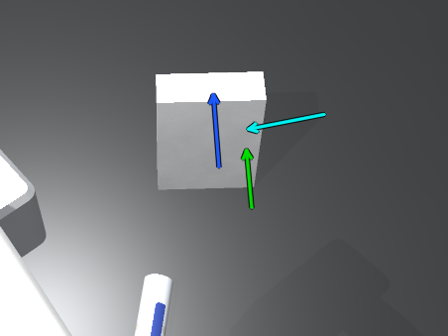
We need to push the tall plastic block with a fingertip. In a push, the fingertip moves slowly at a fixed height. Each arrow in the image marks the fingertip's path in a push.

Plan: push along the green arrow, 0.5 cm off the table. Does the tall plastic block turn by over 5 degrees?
Yes

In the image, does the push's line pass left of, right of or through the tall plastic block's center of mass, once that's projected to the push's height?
Right of it

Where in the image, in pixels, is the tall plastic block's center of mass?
(207, 133)
